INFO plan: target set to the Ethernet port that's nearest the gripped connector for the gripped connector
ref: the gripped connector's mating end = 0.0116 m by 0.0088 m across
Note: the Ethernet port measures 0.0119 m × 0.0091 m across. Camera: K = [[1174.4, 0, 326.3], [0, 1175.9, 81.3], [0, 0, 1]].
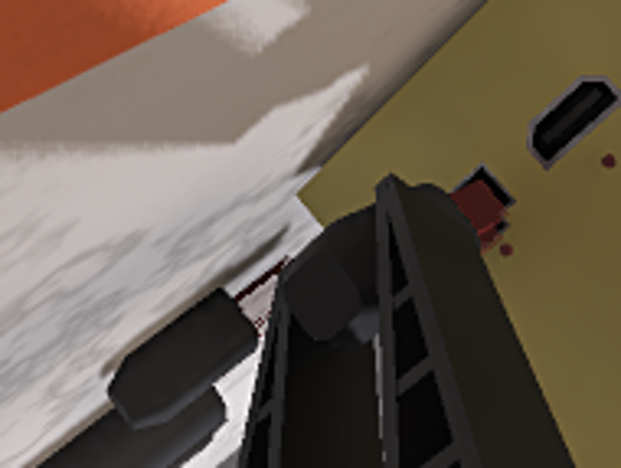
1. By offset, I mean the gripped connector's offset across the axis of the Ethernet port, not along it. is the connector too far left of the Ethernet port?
no

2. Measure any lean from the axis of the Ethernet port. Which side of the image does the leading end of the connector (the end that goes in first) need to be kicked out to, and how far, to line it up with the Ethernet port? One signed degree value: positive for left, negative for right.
4°

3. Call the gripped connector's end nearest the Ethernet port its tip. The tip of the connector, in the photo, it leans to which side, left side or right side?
right

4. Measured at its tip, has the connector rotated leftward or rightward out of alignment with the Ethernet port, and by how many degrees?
Rightward, 4°

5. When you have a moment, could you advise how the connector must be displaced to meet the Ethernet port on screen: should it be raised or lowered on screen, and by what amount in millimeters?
Raised, 0.9 mm

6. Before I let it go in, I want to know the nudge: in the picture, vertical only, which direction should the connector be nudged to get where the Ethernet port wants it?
Up

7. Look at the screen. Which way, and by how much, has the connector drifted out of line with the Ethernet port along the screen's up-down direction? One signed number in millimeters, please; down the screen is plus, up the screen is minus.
+0.9 mm
